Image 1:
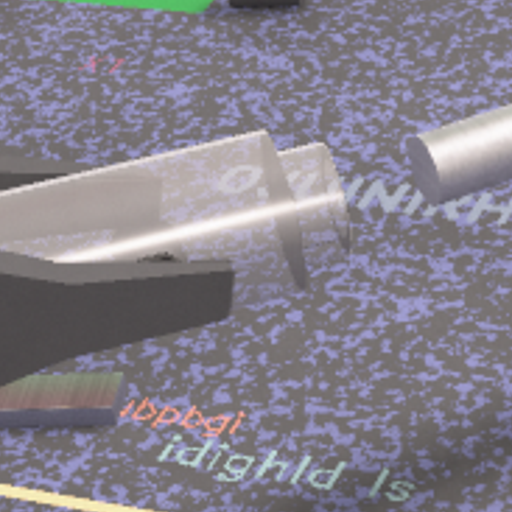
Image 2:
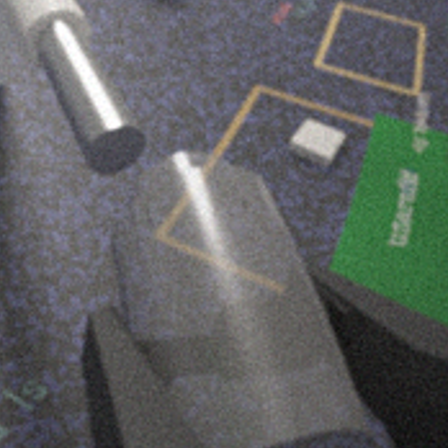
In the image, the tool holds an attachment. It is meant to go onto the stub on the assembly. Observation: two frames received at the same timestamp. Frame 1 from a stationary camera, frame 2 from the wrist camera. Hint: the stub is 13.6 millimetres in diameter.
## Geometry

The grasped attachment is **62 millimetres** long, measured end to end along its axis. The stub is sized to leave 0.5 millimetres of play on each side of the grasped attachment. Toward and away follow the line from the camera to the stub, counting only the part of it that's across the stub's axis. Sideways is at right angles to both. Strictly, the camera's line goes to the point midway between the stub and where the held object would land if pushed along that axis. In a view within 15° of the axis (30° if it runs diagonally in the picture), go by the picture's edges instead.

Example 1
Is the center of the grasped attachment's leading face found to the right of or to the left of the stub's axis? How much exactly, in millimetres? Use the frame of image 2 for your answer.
right, 7.2 mm

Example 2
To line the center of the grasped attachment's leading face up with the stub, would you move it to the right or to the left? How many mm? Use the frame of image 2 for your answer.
left, 7.2 mm

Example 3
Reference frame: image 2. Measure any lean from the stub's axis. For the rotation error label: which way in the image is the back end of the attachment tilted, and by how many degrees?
Left, 8°

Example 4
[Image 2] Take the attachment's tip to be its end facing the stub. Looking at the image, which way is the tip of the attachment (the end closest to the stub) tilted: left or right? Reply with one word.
right
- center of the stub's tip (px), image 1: [424, 171]
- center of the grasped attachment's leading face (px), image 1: [335, 199]
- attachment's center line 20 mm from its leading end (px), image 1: [228, 225]
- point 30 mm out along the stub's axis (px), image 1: [277, 220]
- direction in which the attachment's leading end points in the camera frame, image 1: [0.95, -0.26, 0.15]
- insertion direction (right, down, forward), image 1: [0.90, -0.35, 0.27]
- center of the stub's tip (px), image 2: [115, 150]
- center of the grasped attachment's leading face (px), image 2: [181, 193]
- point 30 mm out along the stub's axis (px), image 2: [165, 248]
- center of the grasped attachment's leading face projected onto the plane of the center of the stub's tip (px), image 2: [144, 132]
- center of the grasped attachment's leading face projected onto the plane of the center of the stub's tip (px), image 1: [436, 165]
